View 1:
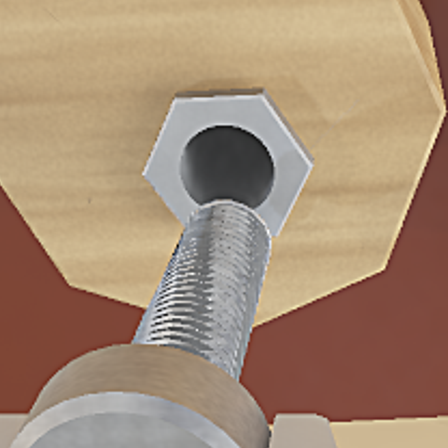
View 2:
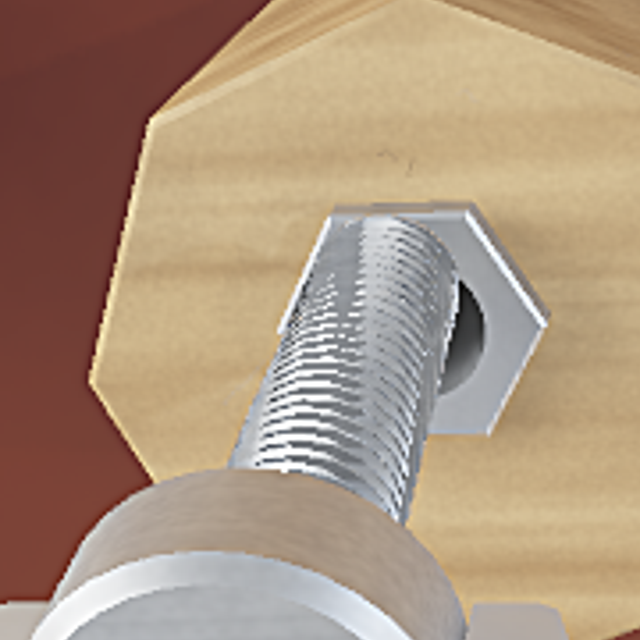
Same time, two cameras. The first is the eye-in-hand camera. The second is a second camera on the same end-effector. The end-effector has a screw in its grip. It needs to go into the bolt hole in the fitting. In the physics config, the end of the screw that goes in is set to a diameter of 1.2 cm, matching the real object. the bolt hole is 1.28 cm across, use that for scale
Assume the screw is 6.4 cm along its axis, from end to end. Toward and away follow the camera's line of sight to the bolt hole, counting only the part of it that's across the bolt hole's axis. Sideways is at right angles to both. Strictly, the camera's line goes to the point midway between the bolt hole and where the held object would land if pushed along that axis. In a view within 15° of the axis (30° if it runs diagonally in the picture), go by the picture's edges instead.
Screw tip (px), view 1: (228, 240)
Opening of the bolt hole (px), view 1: (227, 171)
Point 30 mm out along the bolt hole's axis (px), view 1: (202, 266)
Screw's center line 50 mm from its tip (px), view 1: (159, 433)
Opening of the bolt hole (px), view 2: (410, 330)
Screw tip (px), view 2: (387, 281)
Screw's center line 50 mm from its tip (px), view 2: (278, 613)
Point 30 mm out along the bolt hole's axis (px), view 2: (347, 481)
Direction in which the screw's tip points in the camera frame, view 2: [0.00, -0.53, 0.85]
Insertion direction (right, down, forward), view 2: [0.03, -0.49, 0.87]
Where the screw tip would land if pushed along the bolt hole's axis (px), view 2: (401, 251)
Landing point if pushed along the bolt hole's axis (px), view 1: (233, 219)

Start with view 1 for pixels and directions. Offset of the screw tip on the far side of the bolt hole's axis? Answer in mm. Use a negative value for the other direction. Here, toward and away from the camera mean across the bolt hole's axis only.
6.5

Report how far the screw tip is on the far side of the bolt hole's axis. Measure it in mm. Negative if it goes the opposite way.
6.5

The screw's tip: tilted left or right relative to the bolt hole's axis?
Right

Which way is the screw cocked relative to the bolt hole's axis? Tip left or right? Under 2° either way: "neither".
Right

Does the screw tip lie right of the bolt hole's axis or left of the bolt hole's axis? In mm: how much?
Right, 2.3 mm

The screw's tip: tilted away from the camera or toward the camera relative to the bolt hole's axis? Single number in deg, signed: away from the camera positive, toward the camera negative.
2

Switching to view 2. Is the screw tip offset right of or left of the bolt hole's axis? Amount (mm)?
Left, 3.3 mm

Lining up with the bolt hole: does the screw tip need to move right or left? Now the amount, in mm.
Right, 3.3 mm
